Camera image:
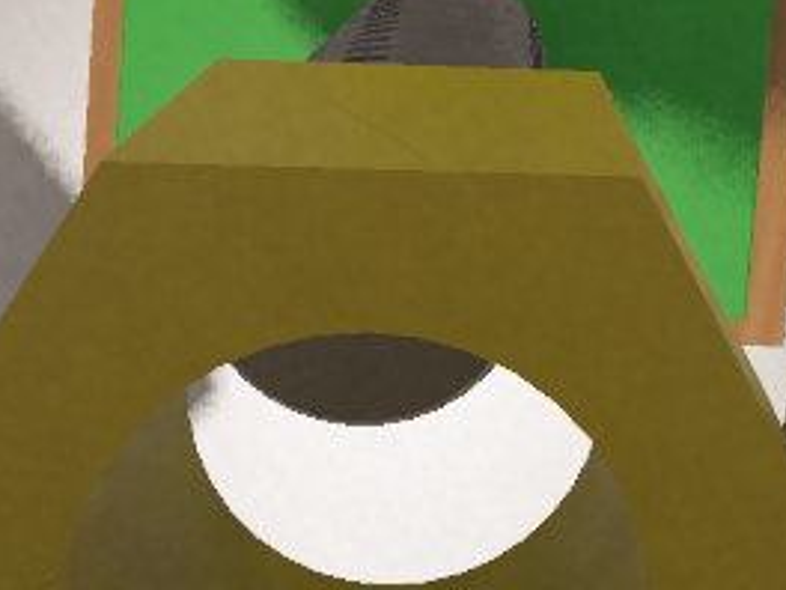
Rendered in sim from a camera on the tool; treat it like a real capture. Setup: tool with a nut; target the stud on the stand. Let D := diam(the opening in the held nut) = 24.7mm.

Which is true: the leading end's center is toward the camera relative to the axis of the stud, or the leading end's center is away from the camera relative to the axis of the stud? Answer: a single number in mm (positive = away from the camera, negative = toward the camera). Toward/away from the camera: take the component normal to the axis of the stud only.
+3.5

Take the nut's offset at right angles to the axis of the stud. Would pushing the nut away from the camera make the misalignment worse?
Yes

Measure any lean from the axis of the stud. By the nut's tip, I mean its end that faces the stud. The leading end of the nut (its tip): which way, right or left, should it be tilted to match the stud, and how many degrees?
Right, 3°

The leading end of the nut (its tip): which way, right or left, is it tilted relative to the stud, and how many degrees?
Left, 3°

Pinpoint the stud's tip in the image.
(361, 259)

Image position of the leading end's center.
(397, 383)

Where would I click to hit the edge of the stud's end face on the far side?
(308, 412)

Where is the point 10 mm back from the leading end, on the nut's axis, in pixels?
(381, 479)

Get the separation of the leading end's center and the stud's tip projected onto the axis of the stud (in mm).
6.9

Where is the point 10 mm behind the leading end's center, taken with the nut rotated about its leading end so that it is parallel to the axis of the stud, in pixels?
(371, 478)

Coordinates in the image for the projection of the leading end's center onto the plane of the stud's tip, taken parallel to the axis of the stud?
(411, 332)
